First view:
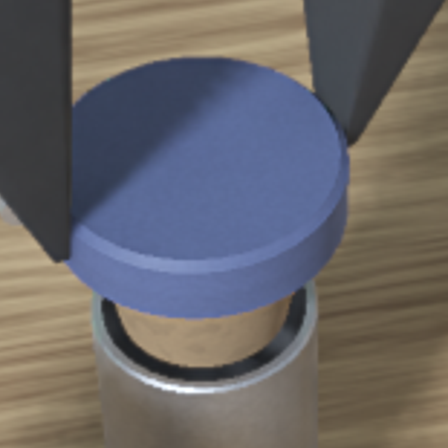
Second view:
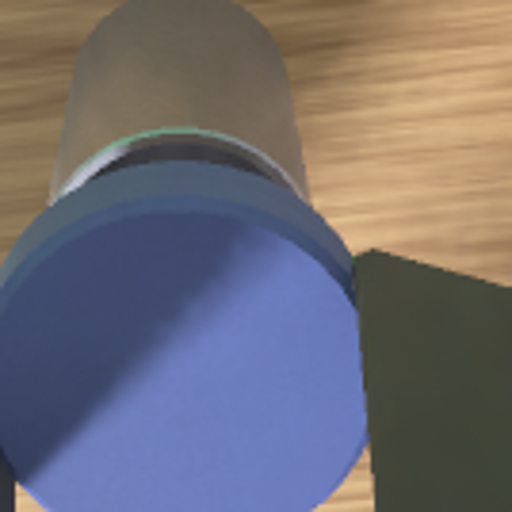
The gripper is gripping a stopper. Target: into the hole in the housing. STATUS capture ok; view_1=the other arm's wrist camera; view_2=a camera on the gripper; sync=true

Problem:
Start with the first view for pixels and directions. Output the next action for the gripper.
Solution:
It's lined up and straight, so push it straight in.
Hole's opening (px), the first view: [204, 302]
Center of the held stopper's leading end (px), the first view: [204, 301]
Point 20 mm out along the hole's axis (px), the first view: [197, 187]
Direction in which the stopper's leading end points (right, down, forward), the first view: [0.01, 0.66, 0.75]
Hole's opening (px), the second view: [180, 260]
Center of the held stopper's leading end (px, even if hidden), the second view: [179, 261]
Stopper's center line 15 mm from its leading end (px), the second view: [179, 331]
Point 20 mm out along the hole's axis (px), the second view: [180, 356]
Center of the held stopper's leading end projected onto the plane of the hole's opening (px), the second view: [179, 260]
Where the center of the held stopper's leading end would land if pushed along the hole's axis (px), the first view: [204, 302]
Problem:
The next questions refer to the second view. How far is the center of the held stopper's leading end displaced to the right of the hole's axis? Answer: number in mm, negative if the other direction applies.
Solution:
0.0
